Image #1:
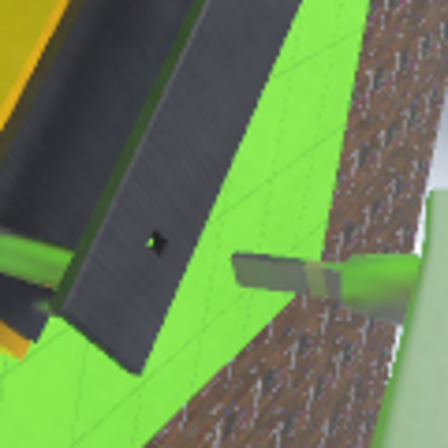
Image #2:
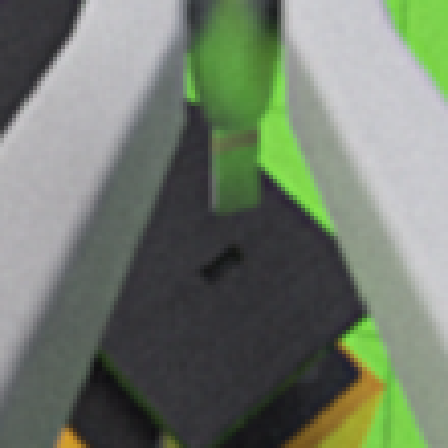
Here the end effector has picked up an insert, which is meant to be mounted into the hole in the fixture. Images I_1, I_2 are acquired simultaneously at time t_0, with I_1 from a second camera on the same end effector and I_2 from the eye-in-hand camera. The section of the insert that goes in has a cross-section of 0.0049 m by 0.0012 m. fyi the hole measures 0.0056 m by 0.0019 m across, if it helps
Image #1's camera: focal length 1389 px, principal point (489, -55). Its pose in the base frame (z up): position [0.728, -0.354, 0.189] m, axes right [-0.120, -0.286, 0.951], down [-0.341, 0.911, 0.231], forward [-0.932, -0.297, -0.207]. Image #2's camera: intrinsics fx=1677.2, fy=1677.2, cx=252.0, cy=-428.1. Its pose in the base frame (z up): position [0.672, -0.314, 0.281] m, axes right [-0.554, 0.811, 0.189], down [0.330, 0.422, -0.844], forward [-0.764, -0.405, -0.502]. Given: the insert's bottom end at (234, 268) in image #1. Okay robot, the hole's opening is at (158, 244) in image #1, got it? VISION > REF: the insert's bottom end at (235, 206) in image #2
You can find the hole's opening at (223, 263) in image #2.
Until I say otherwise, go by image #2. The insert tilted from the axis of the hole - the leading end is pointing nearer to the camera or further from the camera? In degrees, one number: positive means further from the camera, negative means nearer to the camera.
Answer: 3
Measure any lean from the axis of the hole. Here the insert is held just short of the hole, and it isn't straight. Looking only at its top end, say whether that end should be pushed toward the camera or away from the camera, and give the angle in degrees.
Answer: Away from the camera, 3°
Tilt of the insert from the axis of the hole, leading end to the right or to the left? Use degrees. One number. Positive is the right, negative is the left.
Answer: 10
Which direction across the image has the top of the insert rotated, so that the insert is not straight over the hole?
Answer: Left
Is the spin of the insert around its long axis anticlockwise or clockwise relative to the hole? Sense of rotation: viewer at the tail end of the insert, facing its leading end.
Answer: Clockwise
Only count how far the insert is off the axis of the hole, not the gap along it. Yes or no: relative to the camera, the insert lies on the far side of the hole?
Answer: No
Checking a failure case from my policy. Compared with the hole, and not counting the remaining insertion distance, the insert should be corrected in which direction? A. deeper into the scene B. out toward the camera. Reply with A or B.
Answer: A
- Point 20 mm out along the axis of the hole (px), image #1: (305, 288)
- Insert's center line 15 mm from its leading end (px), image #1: (348, 282)
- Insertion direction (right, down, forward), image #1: [-0.95, -0.23, 0.21]
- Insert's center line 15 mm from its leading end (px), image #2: (235, 110)
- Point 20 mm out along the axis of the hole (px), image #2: (257, 142)
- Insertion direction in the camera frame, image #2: [-0.19, 0.84, 0.50]
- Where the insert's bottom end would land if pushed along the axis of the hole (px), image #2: (217, 272)
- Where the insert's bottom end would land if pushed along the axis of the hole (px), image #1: (154, 243)
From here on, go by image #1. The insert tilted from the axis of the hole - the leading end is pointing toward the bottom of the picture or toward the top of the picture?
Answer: Down
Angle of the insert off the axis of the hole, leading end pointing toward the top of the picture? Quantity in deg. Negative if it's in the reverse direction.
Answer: -9
